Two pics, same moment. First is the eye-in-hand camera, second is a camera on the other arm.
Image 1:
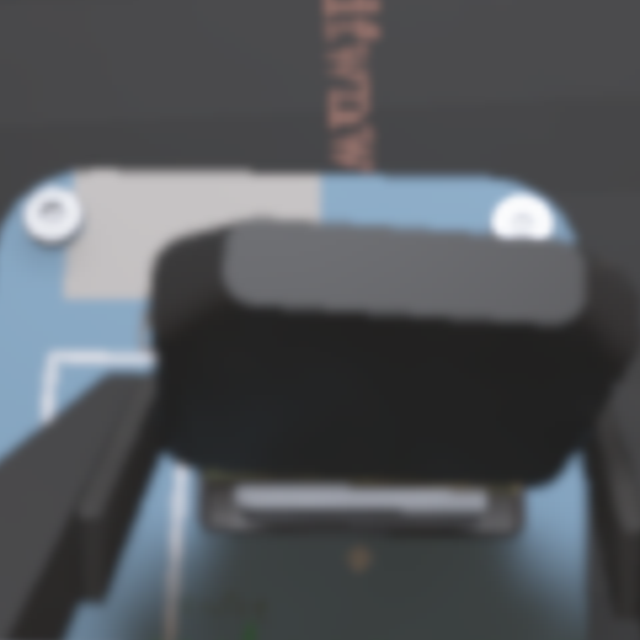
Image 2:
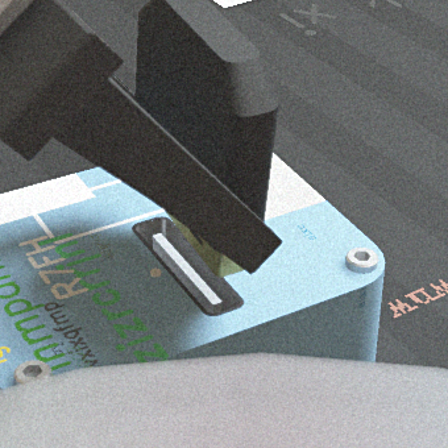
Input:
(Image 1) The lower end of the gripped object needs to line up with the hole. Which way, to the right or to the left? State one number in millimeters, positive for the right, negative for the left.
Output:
0
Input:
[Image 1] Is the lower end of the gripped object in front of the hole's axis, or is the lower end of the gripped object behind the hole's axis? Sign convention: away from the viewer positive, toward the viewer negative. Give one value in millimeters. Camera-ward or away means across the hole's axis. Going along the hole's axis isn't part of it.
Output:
+1
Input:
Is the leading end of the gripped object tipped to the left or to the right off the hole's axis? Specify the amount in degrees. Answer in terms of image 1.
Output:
Left, 5.4 deg
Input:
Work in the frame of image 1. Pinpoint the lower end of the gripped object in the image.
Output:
(360, 457)
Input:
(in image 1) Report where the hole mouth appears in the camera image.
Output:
(361, 496)
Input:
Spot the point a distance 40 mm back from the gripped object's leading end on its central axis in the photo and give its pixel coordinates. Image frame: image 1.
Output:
(406, 269)
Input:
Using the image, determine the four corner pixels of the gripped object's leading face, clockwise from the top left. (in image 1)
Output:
(199, 417), (521, 435), (521, 496), (194, 479)
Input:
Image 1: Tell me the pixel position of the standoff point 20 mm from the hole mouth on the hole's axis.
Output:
(357, 429)
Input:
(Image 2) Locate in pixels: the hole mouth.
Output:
(185, 263)
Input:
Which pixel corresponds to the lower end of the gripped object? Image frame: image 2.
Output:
(192, 225)
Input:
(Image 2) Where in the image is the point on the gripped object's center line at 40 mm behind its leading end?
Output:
(208, 22)
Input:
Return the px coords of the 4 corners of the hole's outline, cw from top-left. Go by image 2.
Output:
(133, 226), (163, 217), (242, 304), (210, 315)
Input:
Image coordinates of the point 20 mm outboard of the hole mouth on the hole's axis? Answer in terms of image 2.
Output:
(184, 167)
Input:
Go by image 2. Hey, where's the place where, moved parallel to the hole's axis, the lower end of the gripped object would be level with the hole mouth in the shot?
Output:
(192, 261)
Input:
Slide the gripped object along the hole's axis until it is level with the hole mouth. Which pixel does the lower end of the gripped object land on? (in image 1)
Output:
(362, 482)
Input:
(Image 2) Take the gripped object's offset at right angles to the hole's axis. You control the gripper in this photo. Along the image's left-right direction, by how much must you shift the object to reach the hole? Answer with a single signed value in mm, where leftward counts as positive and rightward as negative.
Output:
+1 mm
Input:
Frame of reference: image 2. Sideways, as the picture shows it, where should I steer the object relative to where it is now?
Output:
Further left
